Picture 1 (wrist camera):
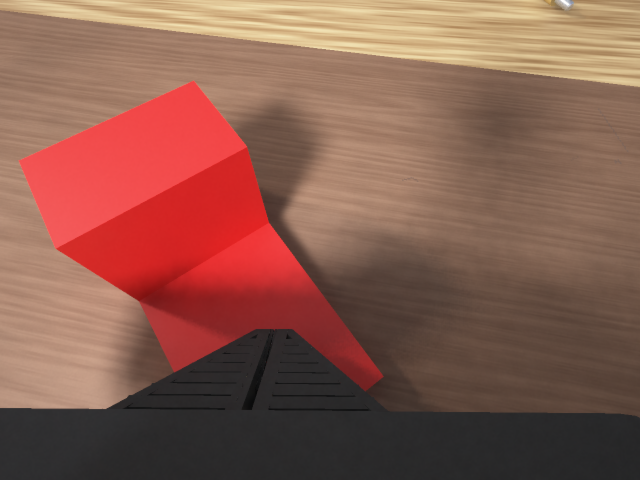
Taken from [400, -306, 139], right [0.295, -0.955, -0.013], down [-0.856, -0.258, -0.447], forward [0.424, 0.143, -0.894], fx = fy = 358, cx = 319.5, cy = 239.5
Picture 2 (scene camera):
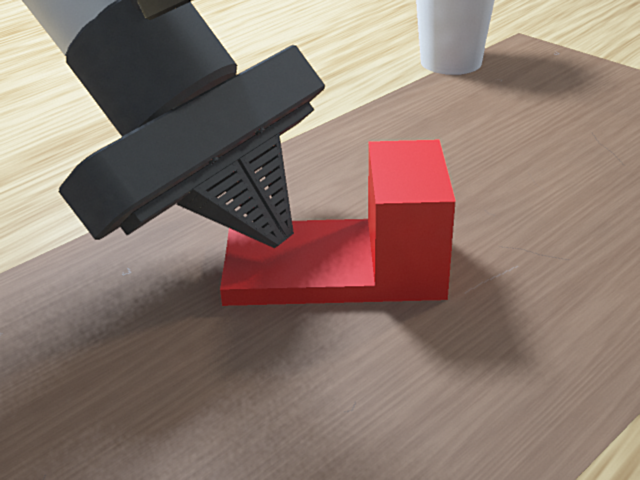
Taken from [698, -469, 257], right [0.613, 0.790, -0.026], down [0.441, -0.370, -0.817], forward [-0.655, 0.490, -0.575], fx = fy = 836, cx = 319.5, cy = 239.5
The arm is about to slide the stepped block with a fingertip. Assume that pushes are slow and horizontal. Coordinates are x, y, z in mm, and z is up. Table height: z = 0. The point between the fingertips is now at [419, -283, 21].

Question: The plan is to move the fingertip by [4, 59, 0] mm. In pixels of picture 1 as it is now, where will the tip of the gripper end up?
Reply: [121, 275]

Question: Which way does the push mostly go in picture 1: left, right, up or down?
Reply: left

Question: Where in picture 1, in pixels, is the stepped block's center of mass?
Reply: [194, 241]

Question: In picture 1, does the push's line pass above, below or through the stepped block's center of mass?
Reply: Below it

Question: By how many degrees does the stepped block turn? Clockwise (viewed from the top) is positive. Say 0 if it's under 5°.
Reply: 13

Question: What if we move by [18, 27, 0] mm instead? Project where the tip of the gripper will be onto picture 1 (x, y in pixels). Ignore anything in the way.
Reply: [221, 265]

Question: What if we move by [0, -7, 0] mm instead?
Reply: [294, 341]

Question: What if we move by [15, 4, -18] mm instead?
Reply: [284, 304]
